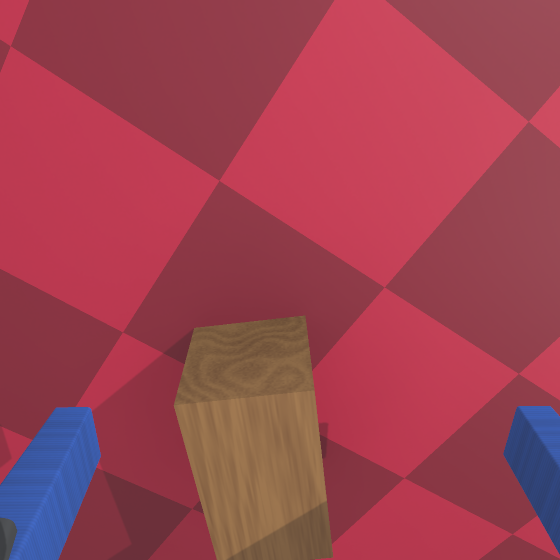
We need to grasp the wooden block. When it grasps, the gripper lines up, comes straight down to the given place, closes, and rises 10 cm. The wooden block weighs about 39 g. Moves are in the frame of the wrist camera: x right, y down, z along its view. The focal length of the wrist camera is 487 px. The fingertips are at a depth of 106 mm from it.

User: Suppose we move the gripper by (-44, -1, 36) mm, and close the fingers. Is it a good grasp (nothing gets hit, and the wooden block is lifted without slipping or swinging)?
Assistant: No

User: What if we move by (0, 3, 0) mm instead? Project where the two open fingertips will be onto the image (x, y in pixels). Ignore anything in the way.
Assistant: (96, 445) and (509, 444)

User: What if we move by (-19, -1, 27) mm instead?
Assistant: (61, 396) and (393, 396)

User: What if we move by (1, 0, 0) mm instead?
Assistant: (100, 433) and (514, 431)

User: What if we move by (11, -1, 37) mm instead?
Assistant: (183, 389) and (488, 388)

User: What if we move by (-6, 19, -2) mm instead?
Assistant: (63, 527) and (484, 523)
